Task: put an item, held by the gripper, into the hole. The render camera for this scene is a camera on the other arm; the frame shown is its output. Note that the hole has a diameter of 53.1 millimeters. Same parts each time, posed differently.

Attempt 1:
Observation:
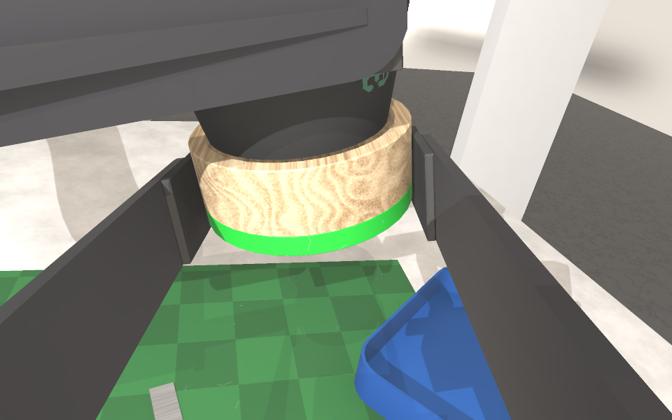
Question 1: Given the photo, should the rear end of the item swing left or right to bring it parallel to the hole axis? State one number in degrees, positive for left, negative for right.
0
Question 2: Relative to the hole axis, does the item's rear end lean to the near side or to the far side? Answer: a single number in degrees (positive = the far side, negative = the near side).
0
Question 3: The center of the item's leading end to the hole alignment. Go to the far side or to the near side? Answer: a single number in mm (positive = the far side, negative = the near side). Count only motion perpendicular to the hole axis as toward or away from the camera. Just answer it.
0
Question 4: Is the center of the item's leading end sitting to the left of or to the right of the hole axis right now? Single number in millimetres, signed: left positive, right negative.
0
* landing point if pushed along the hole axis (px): x=298, y=122

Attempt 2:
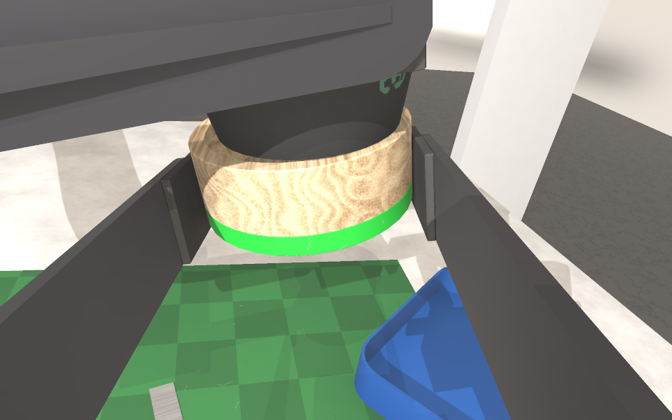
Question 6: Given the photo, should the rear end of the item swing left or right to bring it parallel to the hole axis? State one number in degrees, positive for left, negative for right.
2
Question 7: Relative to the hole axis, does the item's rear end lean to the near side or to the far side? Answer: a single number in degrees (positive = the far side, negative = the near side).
-1
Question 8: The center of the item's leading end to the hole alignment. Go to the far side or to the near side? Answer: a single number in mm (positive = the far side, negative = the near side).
2
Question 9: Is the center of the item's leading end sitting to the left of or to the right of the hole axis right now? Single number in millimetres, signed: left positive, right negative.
-2
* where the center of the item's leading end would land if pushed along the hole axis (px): x=309, y=123

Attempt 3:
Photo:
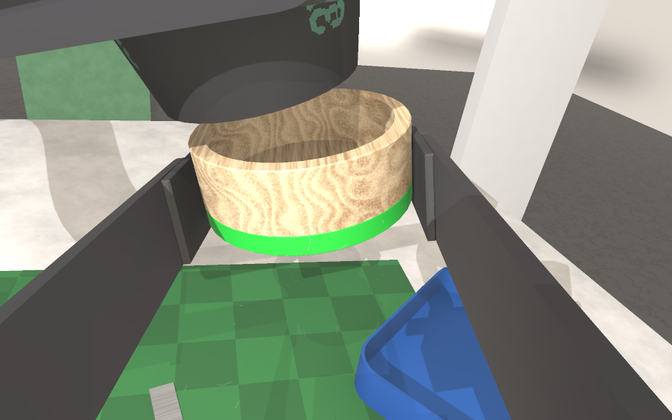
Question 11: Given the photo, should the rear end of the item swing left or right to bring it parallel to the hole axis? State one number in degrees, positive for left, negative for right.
-6
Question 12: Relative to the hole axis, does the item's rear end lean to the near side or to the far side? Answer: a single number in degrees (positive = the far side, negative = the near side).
-2
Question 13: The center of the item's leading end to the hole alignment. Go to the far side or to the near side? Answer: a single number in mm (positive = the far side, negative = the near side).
5
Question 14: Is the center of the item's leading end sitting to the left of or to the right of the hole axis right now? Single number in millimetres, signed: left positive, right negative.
9
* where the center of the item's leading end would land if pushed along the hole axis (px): x=270, y=131

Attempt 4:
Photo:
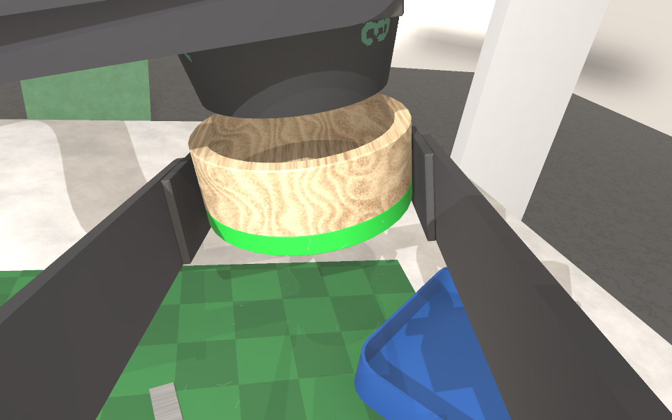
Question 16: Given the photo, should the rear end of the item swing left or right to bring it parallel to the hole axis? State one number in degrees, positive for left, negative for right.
0
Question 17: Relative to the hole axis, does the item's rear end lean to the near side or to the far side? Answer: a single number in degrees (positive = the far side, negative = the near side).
0
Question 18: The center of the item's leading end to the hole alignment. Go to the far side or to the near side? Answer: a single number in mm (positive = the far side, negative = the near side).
0
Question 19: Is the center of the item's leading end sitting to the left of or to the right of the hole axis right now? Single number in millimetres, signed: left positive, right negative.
0
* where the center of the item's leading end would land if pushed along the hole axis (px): x=299, y=121

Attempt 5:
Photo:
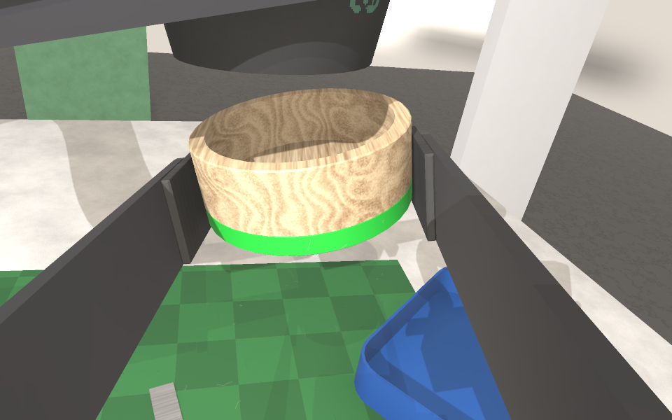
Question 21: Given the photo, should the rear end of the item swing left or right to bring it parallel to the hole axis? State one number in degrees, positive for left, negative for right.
9
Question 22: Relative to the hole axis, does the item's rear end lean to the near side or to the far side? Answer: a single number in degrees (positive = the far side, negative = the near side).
3
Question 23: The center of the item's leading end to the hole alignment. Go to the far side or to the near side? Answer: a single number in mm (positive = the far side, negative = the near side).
0
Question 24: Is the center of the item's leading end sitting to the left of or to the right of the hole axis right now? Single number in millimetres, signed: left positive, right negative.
4
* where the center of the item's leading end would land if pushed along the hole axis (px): x=285, y=123

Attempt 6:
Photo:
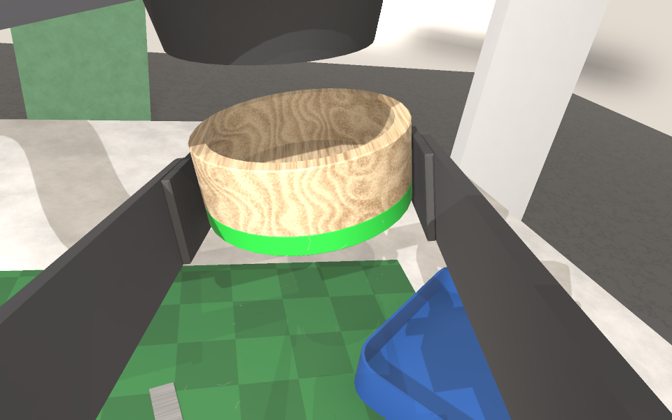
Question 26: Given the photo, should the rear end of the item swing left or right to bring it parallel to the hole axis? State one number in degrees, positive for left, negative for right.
4
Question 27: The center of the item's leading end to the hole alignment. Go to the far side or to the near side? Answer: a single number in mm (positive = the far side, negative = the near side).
6
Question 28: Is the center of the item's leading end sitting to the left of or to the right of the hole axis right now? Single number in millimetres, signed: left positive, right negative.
4
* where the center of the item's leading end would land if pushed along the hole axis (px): x=285, y=131
